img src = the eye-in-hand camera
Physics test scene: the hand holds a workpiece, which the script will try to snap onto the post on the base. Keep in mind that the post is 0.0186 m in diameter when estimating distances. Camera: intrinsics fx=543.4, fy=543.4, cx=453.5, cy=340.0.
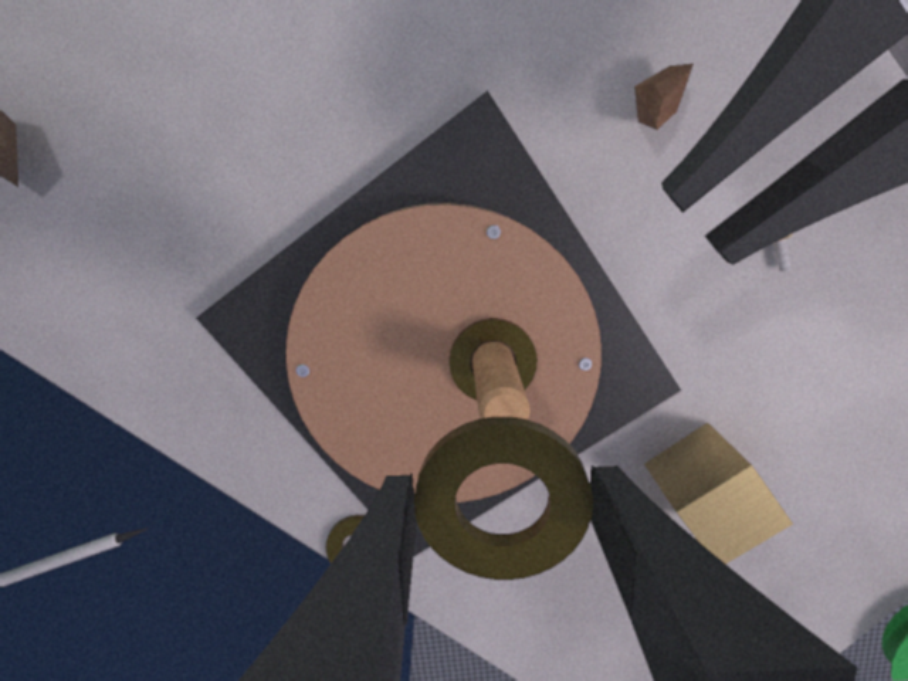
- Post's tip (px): (504, 413)
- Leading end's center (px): (501, 494)
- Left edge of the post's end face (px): (484, 416)
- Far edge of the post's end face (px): (508, 431)
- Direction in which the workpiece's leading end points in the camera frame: [0.05, -0.29, 0.96]
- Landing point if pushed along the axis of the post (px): (484, 385)
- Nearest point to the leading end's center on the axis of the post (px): (532, 534)
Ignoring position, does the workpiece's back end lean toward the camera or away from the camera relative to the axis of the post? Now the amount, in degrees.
1° toward
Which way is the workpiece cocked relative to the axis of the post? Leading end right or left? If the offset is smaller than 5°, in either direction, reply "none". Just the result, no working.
none
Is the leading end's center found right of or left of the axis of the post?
Left
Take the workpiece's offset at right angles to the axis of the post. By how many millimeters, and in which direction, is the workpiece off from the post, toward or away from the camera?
12 mm toward the camera
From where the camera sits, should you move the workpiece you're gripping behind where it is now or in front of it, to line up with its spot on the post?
Behind
